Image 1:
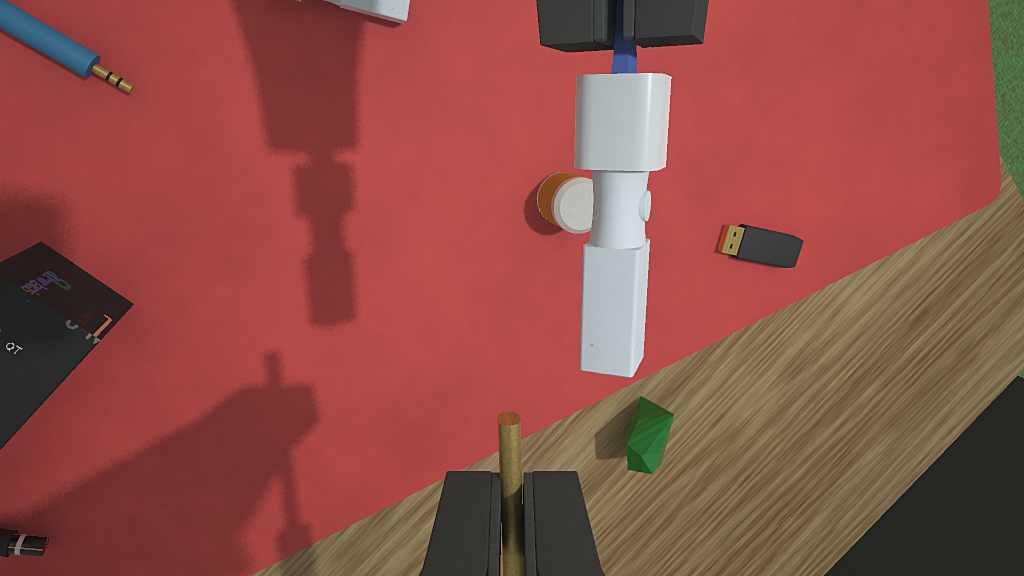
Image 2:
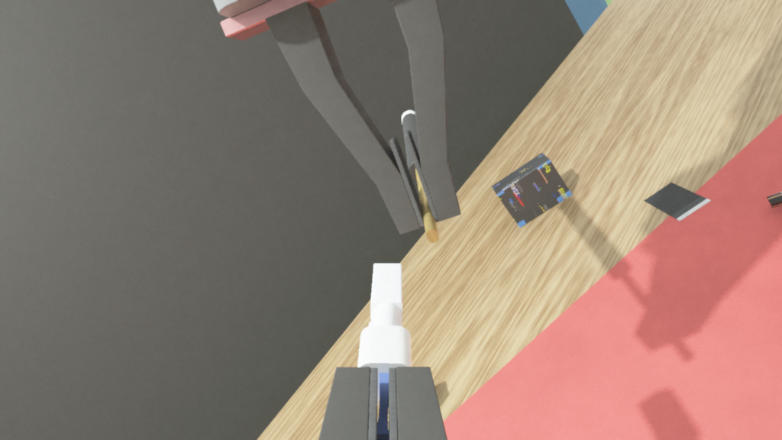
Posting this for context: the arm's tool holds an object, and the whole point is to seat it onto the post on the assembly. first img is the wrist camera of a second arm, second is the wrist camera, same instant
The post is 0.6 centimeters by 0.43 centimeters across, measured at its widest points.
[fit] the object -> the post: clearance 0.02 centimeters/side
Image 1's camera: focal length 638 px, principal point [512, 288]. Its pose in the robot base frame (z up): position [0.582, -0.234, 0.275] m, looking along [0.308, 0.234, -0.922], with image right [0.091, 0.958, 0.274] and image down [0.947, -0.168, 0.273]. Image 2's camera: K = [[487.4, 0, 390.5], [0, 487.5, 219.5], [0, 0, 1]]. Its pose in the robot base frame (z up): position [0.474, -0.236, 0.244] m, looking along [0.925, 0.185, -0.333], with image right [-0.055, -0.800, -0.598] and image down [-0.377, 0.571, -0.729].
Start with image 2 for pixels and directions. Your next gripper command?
Turn the object 29° counterclockwise, as seen from its rear end. Move the object 19 mm right and 11 mm toward the camera. Then guide it straight on.
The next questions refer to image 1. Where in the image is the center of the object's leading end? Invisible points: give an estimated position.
[612, 363]
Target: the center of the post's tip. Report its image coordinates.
[508, 418]
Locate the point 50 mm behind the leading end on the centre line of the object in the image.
[623, 102]
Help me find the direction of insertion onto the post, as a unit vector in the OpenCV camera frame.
[0.03, 0.97, 0.26]
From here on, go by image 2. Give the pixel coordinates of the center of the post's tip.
[432, 236]
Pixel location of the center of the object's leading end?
[387, 276]
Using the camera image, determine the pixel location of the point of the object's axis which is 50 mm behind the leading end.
[384, 372]
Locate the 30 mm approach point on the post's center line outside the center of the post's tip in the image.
[440, 279]
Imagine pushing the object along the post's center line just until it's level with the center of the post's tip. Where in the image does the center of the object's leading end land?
[387, 264]
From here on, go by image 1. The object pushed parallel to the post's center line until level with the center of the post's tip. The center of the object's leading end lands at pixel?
[611, 403]
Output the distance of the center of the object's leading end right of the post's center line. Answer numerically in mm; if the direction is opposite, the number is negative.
20
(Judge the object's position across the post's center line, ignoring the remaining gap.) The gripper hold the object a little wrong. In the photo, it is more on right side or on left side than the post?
Right side
